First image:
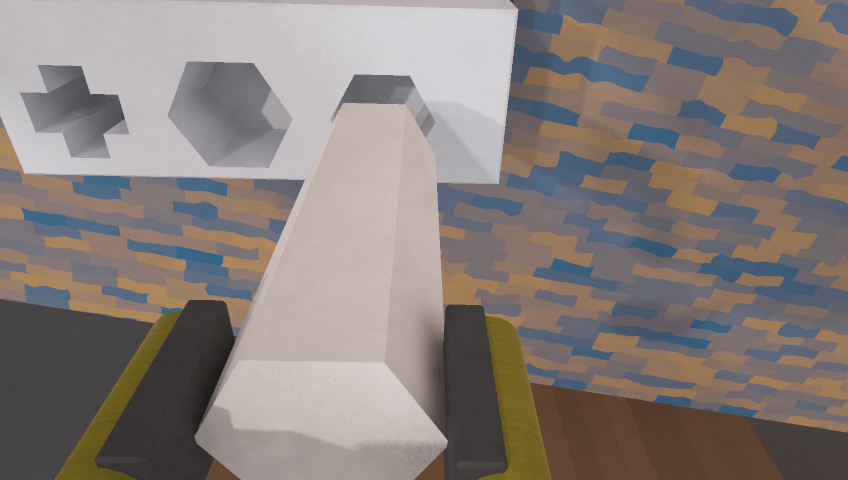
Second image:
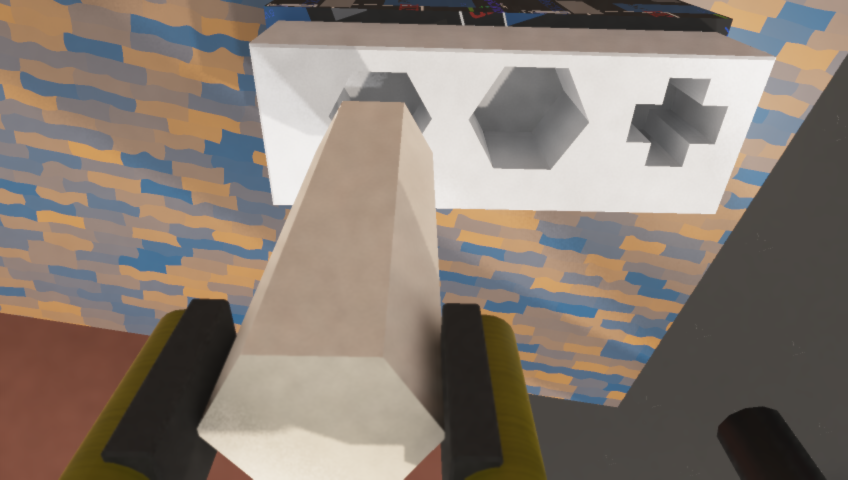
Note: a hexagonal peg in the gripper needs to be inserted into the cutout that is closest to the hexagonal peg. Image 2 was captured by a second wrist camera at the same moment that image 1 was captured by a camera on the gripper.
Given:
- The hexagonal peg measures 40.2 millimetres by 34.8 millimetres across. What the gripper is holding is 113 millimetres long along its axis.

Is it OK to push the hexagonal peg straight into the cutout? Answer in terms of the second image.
Yes. It's lined up and straight, so push it straight in.
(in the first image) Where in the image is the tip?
(376, 154)
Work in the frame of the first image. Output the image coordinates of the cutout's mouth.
(382, 121)
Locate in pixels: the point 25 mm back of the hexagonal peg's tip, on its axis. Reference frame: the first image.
(369, 187)
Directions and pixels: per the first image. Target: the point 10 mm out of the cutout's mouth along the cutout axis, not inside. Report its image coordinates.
(381, 130)
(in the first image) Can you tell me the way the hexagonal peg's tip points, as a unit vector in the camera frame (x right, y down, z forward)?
[0.00, -0.54, 0.84]
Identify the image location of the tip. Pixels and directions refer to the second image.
(374, 151)
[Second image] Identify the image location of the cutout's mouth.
(380, 117)
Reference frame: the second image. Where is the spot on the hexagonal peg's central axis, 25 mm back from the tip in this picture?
(368, 183)
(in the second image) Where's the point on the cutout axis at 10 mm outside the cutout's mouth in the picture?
(378, 126)
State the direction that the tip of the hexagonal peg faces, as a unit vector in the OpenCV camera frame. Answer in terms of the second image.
[0.00, -0.55, 0.84]
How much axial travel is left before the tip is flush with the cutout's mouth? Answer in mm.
33 mm
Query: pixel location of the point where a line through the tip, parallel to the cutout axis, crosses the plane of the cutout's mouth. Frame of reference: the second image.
(380, 118)
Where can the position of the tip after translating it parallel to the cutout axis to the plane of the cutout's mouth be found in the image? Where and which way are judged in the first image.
(382, 120)
